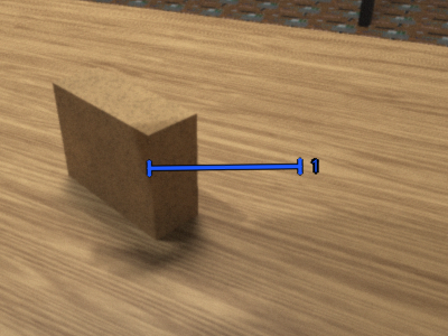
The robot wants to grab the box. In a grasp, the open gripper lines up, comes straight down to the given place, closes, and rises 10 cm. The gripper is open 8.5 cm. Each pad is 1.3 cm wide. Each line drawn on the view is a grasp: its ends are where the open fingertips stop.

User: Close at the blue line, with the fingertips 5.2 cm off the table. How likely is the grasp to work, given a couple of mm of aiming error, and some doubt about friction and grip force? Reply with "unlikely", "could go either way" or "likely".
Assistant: unlikely
